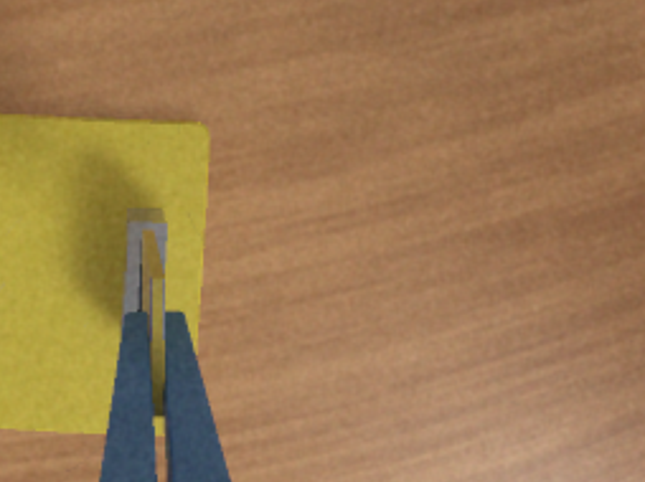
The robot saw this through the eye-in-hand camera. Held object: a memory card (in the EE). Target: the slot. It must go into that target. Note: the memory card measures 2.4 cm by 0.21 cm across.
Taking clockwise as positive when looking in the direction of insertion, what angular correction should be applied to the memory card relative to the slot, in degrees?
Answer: 3.0°
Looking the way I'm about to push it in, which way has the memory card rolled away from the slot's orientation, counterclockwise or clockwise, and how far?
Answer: Counterclockwise, 3.0°.
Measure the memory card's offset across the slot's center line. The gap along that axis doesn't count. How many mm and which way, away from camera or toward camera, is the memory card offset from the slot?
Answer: 4.4 mm toward the camera.
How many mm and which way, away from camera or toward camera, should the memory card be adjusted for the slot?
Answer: 4.4 mm away from the camera.
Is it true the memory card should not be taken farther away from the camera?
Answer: No
